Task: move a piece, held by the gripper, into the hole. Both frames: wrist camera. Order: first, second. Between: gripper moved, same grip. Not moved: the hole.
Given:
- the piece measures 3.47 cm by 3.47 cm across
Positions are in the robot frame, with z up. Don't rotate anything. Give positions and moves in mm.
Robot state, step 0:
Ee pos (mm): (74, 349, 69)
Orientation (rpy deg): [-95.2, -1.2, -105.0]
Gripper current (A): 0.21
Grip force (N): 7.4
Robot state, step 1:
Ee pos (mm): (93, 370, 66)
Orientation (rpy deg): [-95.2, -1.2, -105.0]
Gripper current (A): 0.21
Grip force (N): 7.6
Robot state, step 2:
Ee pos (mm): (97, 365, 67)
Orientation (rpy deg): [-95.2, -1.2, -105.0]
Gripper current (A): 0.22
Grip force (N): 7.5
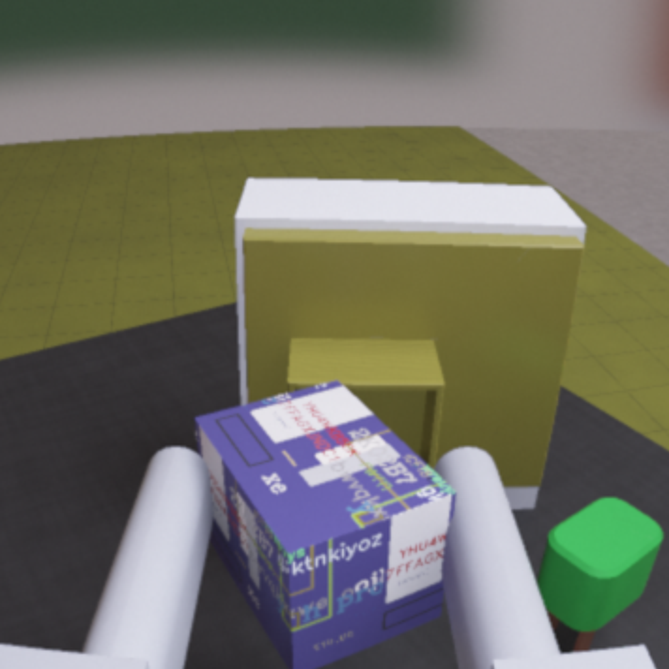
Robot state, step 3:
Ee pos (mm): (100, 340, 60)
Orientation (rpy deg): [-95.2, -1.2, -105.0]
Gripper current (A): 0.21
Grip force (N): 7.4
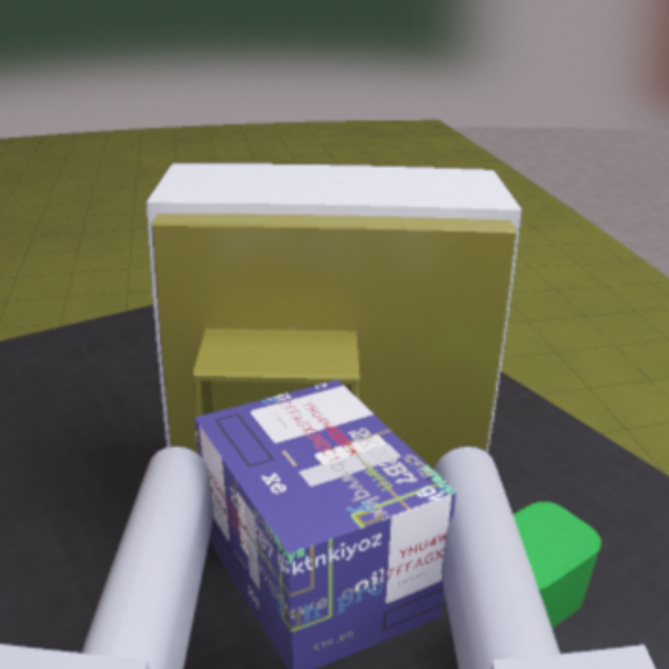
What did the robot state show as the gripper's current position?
(100, 340, 60)
